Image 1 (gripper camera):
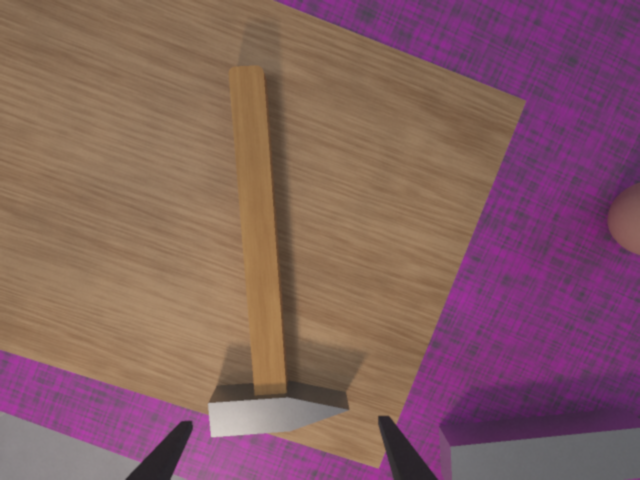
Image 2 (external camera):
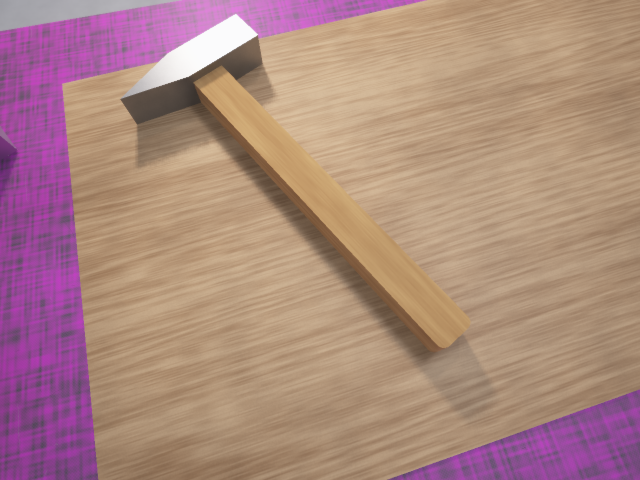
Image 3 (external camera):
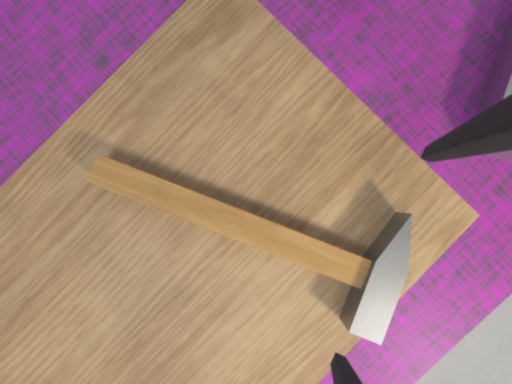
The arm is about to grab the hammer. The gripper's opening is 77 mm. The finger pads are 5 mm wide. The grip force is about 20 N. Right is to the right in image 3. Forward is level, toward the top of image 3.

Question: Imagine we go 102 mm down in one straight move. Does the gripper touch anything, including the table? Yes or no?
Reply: No
